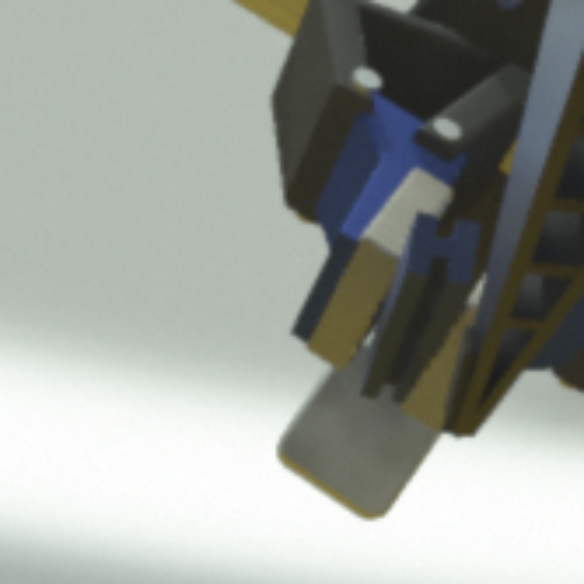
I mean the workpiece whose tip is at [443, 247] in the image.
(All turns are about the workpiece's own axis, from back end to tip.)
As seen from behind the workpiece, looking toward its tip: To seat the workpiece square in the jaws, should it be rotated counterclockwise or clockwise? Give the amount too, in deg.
counterclockwise, 22°
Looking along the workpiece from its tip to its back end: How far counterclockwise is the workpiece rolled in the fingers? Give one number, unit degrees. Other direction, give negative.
22
